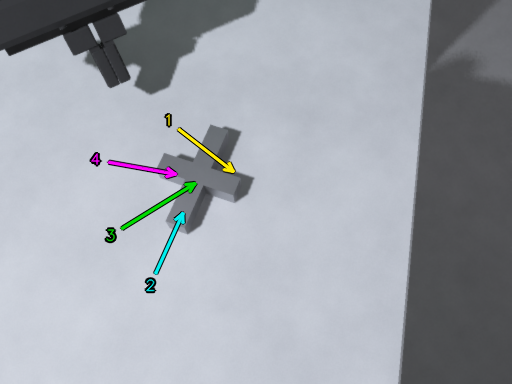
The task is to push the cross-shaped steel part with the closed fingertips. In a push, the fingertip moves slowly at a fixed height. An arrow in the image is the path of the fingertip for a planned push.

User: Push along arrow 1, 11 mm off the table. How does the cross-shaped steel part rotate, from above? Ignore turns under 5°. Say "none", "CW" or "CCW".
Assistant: CW
